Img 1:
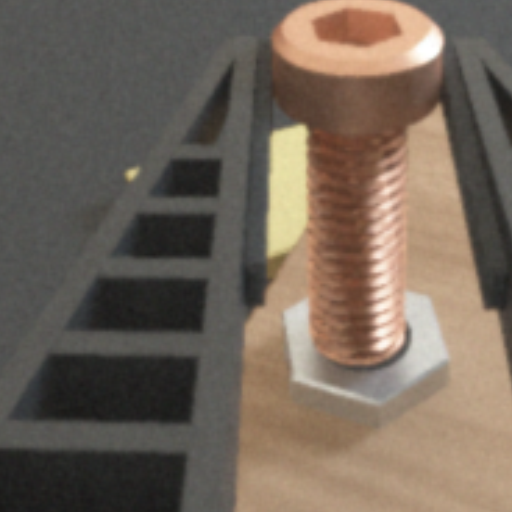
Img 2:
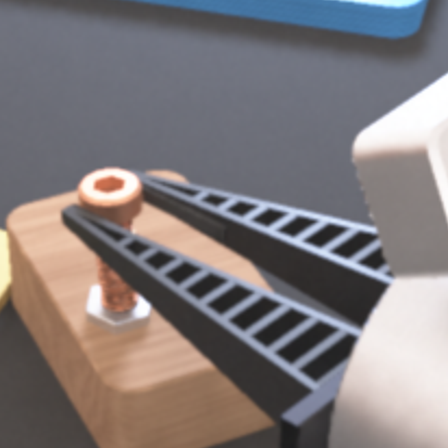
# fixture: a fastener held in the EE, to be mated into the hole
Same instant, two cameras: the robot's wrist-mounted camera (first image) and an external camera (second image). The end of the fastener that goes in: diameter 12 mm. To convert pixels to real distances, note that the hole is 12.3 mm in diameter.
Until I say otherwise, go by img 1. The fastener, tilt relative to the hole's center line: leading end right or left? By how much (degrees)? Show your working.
Leading end at [356, 335]
30 mm back along its center line: [356, 124]
If it were straight, that would be at [351, 138]
The difference has a component of 5.2 px right
At about 8.92 px/mm, that's 5.2 / 8.92 = 0.6 mm
Its rear end leans asin(0.6 / 30) = 1° that way, so its leading end points left
Answer: Left, 1 degree
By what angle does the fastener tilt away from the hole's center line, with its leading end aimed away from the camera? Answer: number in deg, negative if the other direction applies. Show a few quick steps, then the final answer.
If it were straight, the fastener would be seen about 45° from end-on
It's seen about 50° from end-on
Its rear end leans 50 - 45 = 5° away from the camera, so its leading end points toward the camera
Answer: -5
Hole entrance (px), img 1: [362, 334]
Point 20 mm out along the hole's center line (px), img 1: [359, 208]
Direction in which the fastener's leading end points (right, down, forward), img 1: [0.04, 0.91, 0.41]
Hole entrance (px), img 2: [119, 300]
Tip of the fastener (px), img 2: [119, 301]
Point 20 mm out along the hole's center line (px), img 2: [118, 250]
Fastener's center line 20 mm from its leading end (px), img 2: [114, 247]
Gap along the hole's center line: 0.7 mm
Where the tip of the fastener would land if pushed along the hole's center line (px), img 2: [119, 302]
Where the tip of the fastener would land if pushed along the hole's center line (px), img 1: [356, 339]
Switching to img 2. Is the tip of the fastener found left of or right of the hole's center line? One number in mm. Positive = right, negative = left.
0.0
